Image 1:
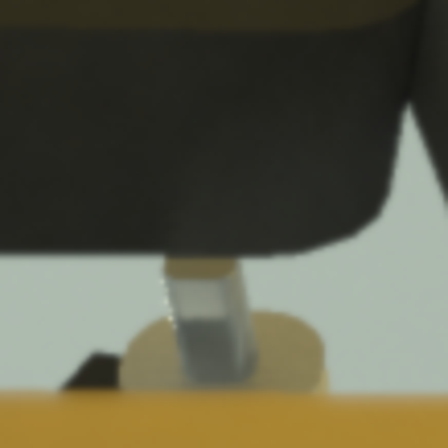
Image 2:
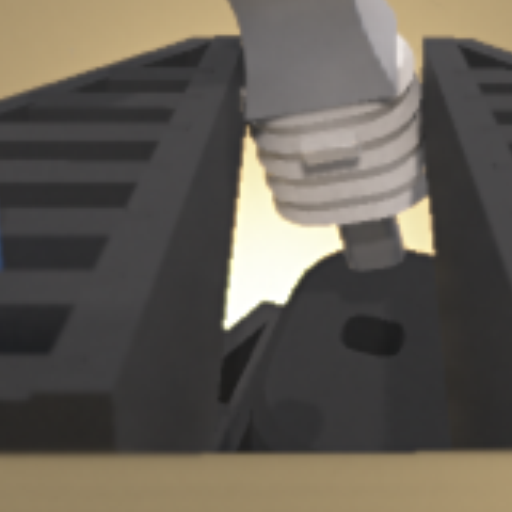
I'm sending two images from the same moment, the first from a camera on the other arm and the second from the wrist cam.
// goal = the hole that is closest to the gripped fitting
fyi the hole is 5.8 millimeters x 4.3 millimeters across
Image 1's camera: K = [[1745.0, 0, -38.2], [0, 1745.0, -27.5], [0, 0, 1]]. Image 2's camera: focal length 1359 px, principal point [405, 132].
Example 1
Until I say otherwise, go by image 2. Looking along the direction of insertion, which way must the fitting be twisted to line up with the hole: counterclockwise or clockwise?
clockwise
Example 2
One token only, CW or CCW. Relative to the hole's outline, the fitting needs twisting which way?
CW
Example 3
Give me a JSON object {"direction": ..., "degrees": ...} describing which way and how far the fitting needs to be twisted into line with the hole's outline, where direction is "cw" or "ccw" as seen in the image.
{"direction": "cw", "degrees": 17}
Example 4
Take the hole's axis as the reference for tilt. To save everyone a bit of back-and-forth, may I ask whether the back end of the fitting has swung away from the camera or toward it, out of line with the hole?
Away
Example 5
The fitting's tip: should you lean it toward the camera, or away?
away
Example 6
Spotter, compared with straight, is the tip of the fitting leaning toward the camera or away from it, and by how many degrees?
Toward the camera, 3°
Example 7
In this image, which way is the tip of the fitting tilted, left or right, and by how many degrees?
Right, 14 degrees
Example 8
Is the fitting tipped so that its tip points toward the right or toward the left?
Its tip points toward the right.
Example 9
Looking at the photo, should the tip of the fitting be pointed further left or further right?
It should be pointed further left.
